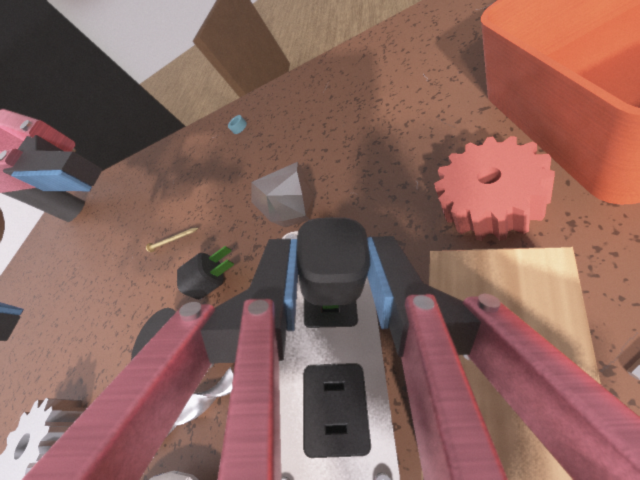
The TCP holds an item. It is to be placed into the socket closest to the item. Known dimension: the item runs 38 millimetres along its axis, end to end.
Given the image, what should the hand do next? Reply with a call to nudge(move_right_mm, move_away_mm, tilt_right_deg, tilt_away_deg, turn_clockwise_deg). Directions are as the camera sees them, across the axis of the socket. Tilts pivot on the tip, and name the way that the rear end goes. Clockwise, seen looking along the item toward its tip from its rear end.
nudge(0.1, -0.2, 0, 0, 0)
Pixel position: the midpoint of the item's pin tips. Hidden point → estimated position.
[329, 292]
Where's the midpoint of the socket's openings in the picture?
[329, 294]
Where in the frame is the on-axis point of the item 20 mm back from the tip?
[331, 270]
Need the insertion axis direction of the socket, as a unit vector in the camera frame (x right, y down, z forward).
[-0.01, 0.57, 0.82]
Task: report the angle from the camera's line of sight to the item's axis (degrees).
23
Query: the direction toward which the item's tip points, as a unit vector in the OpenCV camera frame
[0.00, 0.56, 0.83]
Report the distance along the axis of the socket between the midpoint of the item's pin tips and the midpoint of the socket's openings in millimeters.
2.1 mm
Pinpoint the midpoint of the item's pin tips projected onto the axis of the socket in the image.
[329, 292]
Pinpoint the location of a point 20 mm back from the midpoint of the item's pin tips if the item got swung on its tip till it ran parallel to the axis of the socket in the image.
[331, 270]
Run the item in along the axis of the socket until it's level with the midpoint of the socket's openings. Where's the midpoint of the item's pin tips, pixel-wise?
[329, 294]
